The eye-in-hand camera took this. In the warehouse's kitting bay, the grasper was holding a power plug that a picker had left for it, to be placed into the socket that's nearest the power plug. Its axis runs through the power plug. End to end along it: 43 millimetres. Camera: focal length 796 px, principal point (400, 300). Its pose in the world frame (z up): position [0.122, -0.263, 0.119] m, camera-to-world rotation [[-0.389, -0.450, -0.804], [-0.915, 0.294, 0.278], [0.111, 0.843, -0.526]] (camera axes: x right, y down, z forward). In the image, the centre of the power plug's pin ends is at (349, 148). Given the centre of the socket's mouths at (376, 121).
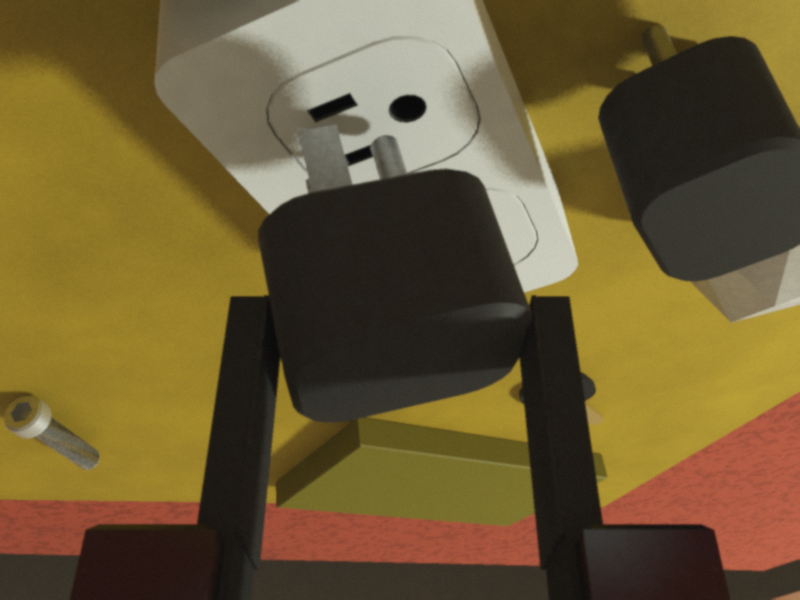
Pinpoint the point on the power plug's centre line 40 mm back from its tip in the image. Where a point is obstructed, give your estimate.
(407, 356)
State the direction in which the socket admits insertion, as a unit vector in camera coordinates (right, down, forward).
[-0.11, -0.84, 0.53]
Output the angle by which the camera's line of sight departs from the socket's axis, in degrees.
45 degrees
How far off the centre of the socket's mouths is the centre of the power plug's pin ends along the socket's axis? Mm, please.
3.8 mm
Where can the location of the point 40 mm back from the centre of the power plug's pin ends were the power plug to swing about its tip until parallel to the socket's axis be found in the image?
(371, 355)
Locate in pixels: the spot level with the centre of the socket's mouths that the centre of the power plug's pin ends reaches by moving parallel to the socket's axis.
(348, 132)
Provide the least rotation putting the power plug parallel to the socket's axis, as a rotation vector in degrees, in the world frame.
[-6, 6, 0]
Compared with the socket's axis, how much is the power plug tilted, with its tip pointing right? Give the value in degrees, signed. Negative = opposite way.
-7
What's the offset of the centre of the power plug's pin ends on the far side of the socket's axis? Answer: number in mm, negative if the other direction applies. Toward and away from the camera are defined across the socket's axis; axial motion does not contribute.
+1.9
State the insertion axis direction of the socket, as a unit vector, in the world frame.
[0.00, 0.00, -1.00]
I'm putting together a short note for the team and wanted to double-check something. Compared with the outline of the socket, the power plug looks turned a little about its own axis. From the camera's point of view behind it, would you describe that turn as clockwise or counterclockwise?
Clockwise
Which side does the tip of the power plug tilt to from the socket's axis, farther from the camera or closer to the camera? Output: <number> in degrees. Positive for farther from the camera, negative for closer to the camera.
-3
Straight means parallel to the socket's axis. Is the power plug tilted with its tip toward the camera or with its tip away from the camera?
It's tilted 3° with its tip toward the camera.
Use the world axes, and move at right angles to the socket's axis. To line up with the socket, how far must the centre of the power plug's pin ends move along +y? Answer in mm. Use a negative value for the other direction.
-5.4
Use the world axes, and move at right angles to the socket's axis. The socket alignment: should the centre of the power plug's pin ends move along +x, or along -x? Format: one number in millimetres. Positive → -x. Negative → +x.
0.0
